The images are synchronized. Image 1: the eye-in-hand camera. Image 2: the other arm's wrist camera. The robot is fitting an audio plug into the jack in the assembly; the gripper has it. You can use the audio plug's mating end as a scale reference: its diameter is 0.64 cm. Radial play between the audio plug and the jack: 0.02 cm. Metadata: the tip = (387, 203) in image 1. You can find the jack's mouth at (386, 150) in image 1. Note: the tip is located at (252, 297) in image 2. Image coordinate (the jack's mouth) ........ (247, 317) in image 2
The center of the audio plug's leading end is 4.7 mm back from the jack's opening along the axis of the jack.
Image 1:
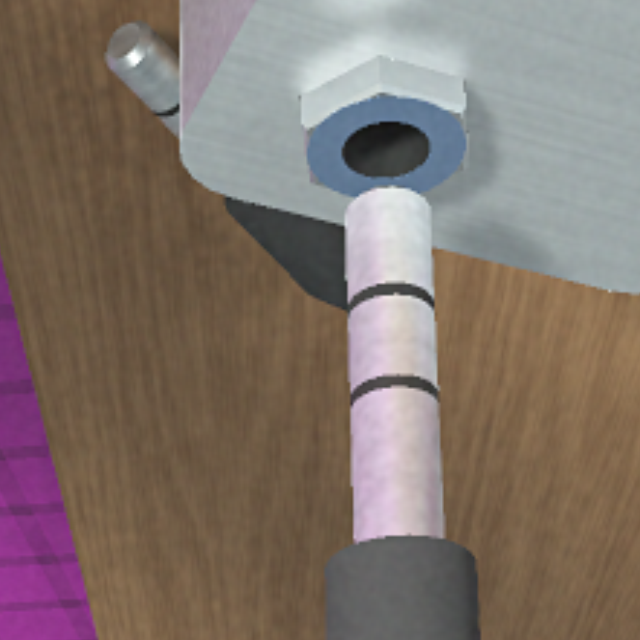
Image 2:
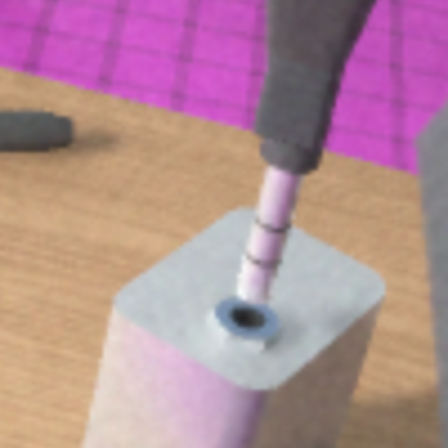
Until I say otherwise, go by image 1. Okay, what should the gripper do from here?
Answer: It's lined up and straight, so guide it straight in.
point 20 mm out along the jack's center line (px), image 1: (394, 381)
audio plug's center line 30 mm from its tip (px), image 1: (400, 568)
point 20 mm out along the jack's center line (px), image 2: (271, 227)
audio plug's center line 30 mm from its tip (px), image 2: (289, 156)
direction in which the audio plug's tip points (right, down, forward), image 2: [-0.07, 0.82, 0.57]
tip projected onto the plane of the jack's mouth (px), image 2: (247, 318)
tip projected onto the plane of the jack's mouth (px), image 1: (385, 150)
